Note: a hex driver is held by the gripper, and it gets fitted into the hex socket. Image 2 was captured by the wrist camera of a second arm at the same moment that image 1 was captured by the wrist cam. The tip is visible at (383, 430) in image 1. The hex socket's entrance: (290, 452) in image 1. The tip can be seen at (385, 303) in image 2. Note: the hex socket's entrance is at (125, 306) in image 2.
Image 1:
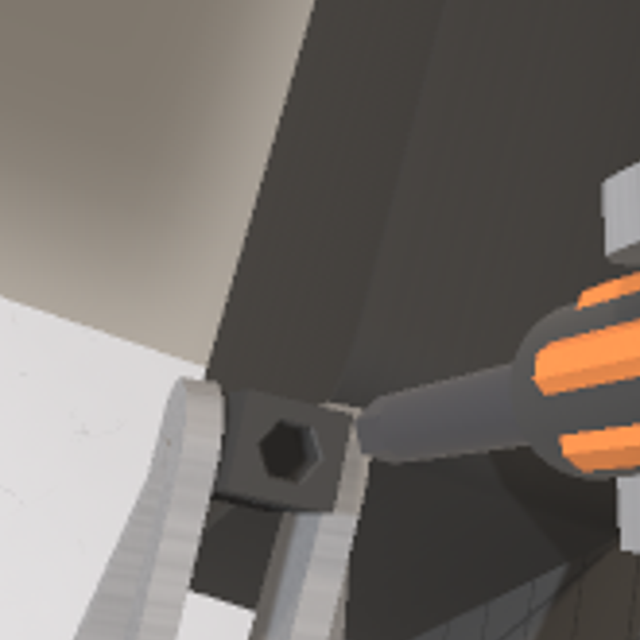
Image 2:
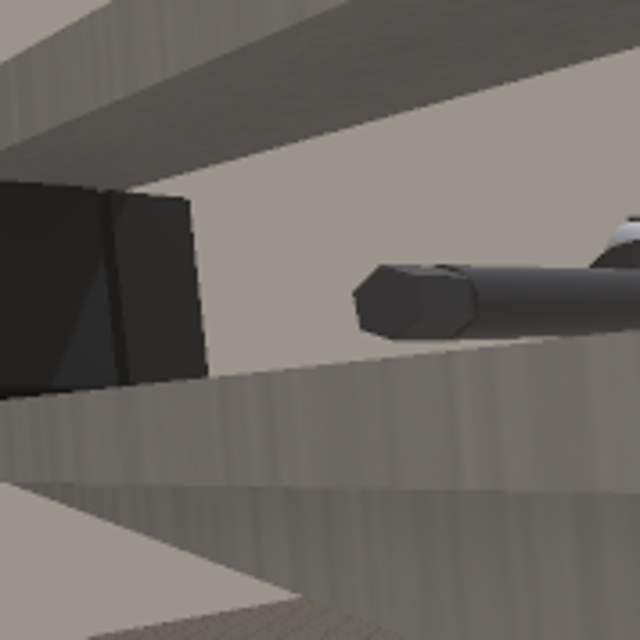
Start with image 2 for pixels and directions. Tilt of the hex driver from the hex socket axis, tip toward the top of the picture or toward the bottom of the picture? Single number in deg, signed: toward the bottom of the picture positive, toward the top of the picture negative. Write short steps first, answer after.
Tip at (385, 303)
50 mm back along its center line: (620, 302)
If it were straight, that would be at (632, 316)
The difference has a component of 13.0 px toward the top of the picture
At about 9.52 px/mm, that's 13.0 / 9.52 = 1.4 mm
Its tail end leans asin(1.4 / 50) = 2° that way, so its tip points toward the bottom of the picture
Final answer: +2
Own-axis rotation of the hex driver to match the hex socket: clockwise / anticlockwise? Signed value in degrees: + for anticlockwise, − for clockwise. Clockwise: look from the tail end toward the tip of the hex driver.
+4
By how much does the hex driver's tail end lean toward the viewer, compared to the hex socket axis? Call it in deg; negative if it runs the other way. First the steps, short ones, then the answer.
Tip at (385, 303)
50 mm back along its center line: (620, 302)
If it were straight, that would be at (632, 316)
The difference has a component of 13.5 px away from the viewer
At about 10.01 px/mm, that's 13.5 / 10.01 = 1.3 mm
Its tail end leans asin(1.3 / 50) = 1° that way, so its tip points toward the viewer
Final answer: -1
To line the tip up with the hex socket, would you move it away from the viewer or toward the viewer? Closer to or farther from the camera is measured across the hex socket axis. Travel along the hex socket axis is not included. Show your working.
Image 2: tip at (385, 303), hex socket at (125, 306)
Image 1: tip at (383, 430), hex socket at (290, 452)
Let g be the gap along the axis, d the offset away from image 2's camera, and s the offset downward in image 2
s ≈ -1.3 mm
In image 2 it looks 22.0 mm out along the axis: 0.58 g - 0.81 d - 0.01 s = 22.0
In image 1 it looks -1.5 mm across the axis (down is positive): -1.0 d + 0.08 s = -1.5
Solving: g = 39.9 mm, d = 1.4 mm
Final answer: Toward
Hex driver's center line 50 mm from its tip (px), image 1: (565, 395)
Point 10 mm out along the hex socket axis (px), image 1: (314, 450)
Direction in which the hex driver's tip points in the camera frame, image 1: [-0.26, 0.05, 0.96]
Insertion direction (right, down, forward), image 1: [-0.29, 0.03, 0.96]
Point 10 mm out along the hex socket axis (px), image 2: (203, 309)
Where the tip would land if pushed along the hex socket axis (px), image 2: (110, 288)
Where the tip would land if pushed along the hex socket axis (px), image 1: (281, 440)
